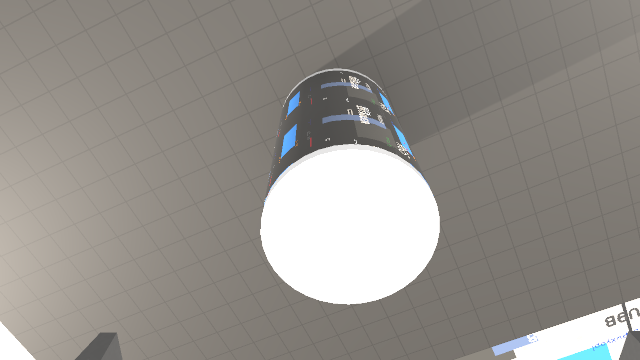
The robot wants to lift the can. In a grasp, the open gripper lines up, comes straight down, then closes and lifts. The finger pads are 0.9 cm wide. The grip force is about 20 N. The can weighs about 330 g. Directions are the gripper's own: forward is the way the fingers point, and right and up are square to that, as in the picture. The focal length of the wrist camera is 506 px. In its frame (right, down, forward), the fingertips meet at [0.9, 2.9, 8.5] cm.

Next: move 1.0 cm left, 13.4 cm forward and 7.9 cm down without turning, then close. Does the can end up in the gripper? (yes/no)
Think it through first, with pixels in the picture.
Open fingertips: [225, 271] and [402, 271]
Their height above the table: 8.4 cm
Way in: clear.
Between the pads: nothing. They close 0.7 cm to the side of it.
Answer: no

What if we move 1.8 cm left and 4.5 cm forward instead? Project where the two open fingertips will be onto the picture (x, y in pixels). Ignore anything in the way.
[110, 218] and [450, 218]
